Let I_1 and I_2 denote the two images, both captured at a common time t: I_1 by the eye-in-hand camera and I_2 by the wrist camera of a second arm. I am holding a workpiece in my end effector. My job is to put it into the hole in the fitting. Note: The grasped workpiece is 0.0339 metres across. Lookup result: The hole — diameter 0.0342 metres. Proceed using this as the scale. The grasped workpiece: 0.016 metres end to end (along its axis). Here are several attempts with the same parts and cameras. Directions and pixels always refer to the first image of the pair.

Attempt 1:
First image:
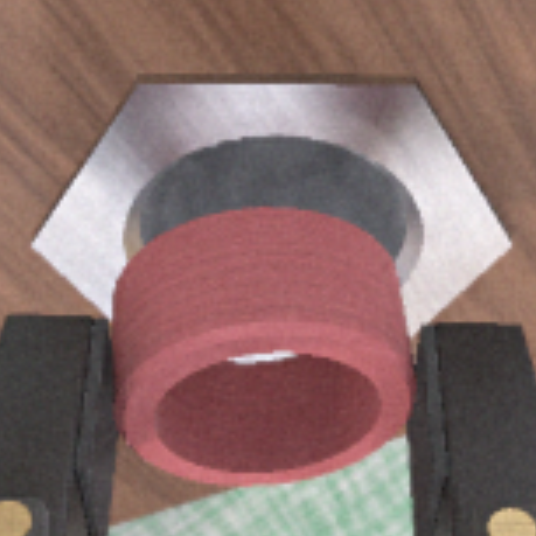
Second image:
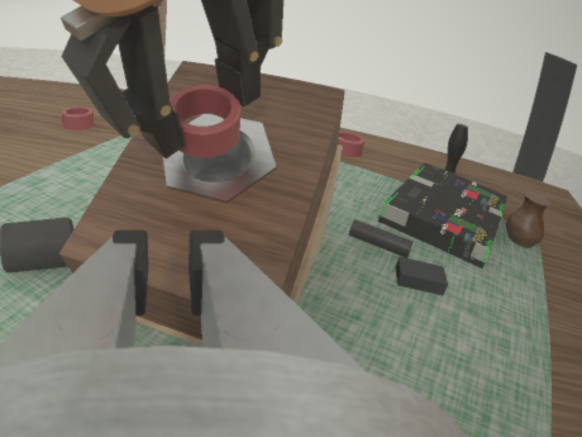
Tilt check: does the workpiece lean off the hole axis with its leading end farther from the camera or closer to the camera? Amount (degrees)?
closer, 3°
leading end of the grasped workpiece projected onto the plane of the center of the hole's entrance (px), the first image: (255, 221)
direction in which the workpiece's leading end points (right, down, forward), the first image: [-0.10, -0.82, 0.56]

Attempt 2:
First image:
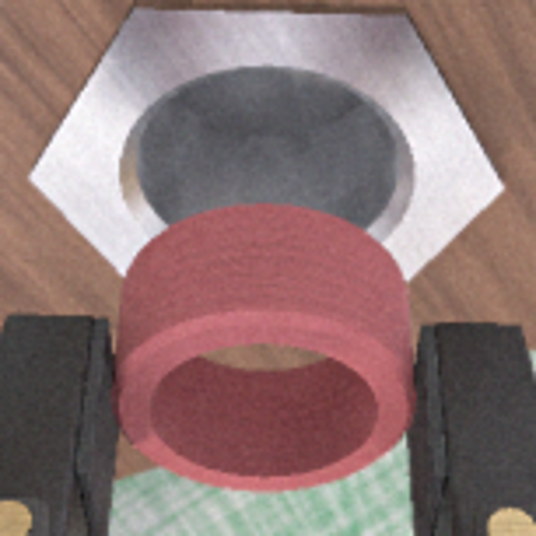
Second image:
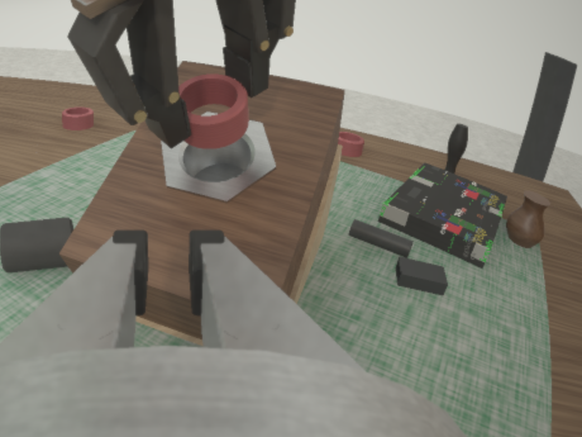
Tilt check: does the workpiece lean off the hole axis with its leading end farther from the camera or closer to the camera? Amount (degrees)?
0°
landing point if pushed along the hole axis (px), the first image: (267, 182)
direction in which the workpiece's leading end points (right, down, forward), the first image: [-0.01, -0.78, 0.62]

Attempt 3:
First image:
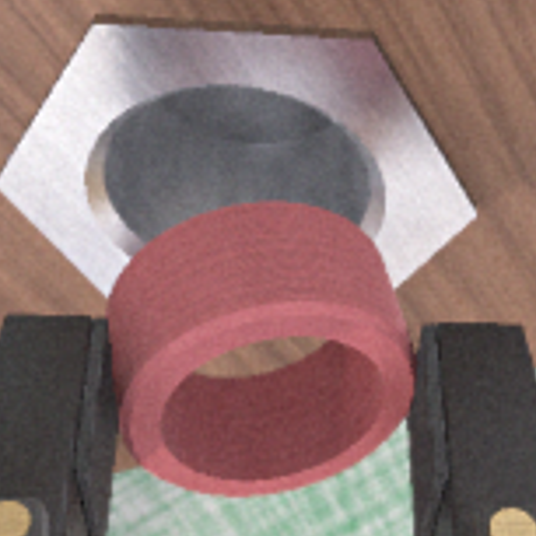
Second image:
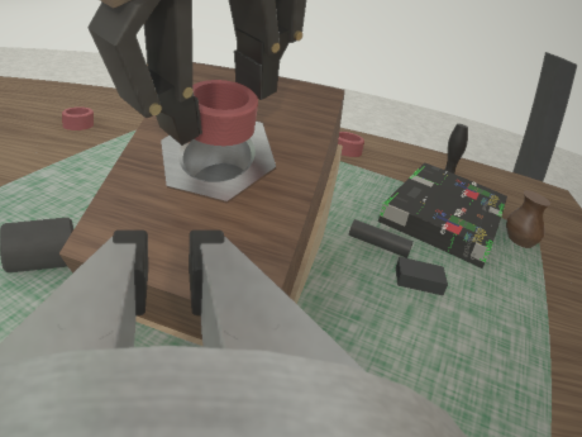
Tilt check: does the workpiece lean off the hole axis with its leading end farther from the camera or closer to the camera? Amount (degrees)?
farther, 5°
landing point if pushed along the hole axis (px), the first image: (259, 203)
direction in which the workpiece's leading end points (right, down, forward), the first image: [-0.20, -0.75, 0.63]

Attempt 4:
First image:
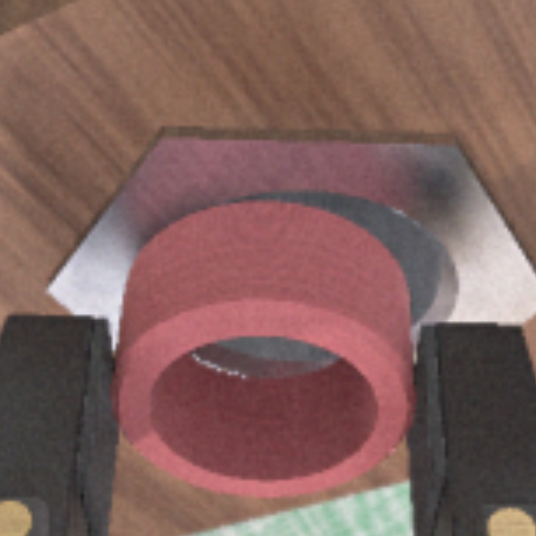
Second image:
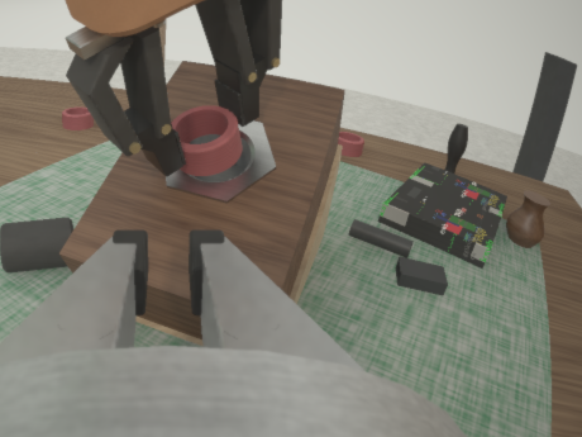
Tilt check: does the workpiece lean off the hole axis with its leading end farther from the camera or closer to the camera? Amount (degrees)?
farther, 7°
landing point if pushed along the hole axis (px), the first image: (267, 289)
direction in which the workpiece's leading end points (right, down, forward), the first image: [0.01, -0.74, 0.67]
